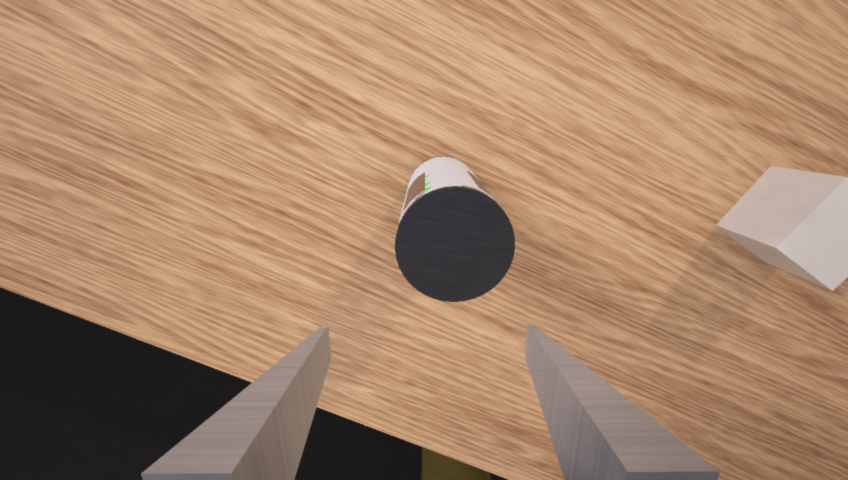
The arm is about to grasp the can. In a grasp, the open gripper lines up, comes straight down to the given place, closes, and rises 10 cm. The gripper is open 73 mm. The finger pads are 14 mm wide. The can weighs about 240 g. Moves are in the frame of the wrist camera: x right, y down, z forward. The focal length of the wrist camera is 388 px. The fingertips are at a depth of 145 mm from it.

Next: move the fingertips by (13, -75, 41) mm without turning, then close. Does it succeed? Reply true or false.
false

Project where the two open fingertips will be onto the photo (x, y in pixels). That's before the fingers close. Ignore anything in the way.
(378, 162) and (530, 160)
